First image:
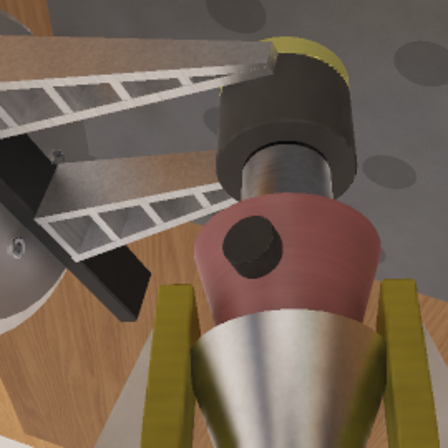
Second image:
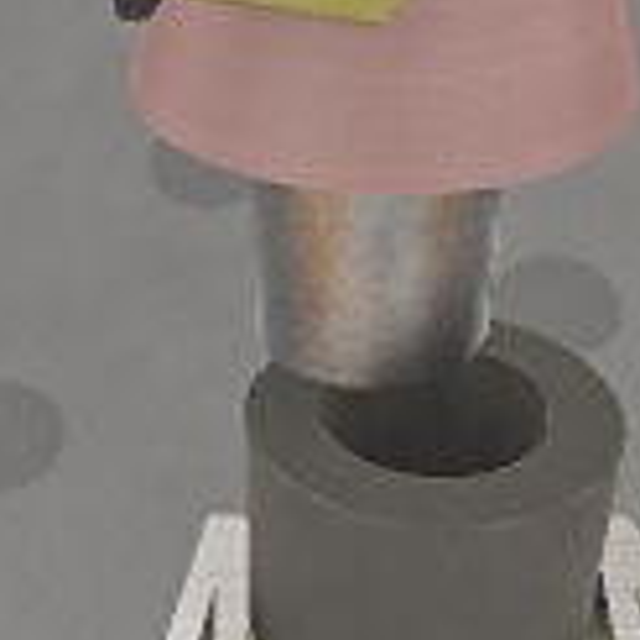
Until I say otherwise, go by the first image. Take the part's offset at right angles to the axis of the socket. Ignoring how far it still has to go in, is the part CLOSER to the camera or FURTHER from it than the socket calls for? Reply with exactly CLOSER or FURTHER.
CLOSER
